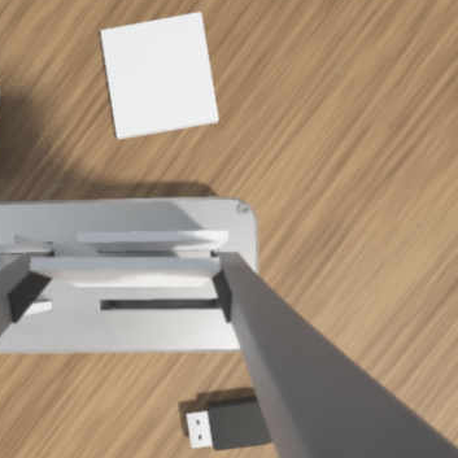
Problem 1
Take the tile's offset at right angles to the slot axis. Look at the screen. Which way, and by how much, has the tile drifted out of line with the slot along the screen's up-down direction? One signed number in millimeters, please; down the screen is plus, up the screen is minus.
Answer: -8 mm

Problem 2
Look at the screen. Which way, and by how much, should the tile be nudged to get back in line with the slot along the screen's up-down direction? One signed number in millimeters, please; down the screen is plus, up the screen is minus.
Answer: +8 mm

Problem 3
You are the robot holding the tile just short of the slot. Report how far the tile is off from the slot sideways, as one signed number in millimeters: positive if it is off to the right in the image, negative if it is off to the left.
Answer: -7 mm

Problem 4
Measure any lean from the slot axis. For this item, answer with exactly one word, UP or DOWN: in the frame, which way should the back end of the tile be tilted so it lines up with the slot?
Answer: DOWN

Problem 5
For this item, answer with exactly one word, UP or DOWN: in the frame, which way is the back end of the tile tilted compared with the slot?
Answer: UP

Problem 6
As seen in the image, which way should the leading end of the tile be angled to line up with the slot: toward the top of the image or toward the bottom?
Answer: top

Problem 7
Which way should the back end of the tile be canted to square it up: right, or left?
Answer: It should be canted left.

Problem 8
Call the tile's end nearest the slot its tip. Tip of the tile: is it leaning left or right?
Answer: Left.

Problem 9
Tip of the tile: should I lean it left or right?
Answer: Right.
